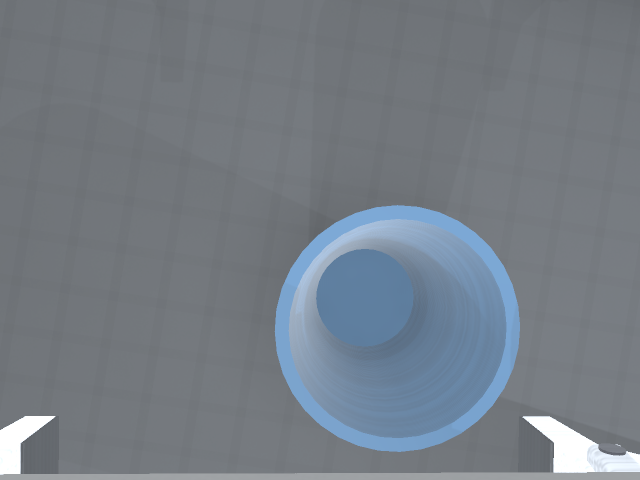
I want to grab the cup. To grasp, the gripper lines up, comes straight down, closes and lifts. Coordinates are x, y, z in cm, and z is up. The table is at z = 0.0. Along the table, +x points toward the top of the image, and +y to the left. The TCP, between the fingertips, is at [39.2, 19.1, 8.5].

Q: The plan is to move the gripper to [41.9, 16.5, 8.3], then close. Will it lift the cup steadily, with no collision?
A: No.
